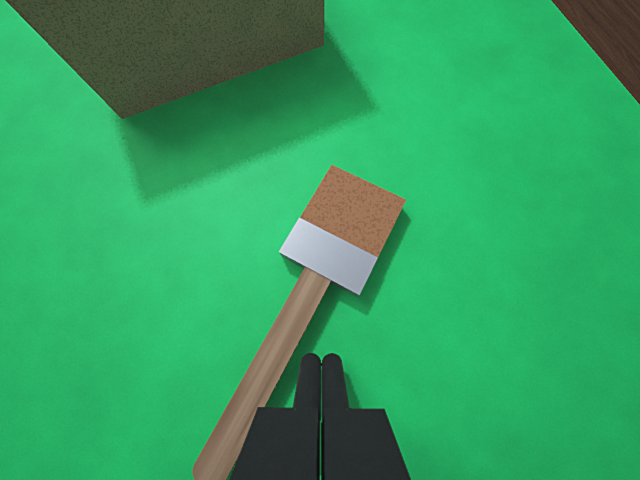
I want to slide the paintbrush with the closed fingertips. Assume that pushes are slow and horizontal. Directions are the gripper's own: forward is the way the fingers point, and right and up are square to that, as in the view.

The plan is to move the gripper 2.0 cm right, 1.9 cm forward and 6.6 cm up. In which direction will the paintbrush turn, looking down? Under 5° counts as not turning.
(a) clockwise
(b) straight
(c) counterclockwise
c
